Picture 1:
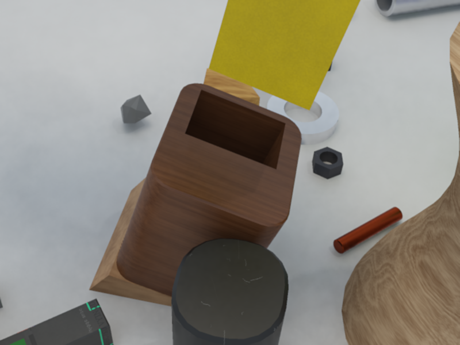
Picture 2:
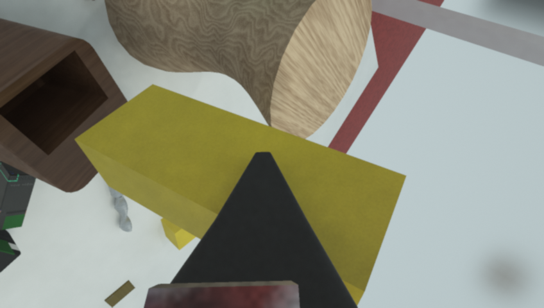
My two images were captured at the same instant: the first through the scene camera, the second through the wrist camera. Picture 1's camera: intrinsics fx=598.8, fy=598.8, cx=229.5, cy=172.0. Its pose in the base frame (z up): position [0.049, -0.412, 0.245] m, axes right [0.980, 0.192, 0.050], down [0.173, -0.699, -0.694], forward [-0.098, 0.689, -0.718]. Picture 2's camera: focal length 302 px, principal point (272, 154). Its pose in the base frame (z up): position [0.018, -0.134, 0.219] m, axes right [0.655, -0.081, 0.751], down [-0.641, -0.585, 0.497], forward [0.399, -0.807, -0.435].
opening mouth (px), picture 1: (237, 128)
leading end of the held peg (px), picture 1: (268, 69)
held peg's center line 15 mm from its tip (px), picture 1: (281, 35)
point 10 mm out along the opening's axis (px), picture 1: (245, 111)
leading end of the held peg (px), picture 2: (130, 134)
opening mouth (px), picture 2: (61, 103)
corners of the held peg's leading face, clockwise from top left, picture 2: (74, 139), (152, 84), (171, 131), (108, 186)
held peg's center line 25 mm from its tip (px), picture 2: (173, 154)
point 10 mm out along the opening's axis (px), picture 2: (76, 109)
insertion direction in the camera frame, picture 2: [-0.90, -0.30, 0.31]
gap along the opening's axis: 38.1 mm
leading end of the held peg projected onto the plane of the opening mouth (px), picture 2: (69, 112)
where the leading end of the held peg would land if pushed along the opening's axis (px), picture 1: (235, 137)
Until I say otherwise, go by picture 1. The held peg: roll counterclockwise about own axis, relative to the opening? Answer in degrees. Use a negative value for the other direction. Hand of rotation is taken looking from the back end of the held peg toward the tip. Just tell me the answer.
-7
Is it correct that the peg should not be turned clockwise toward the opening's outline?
Yes
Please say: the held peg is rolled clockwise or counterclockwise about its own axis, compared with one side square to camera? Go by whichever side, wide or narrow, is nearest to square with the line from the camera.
clockwise
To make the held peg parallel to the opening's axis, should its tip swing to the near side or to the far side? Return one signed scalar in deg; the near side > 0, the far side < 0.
-1
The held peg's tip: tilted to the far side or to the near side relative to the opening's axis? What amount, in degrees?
1° to the near side
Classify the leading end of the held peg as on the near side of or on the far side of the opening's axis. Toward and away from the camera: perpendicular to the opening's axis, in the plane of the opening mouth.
near side
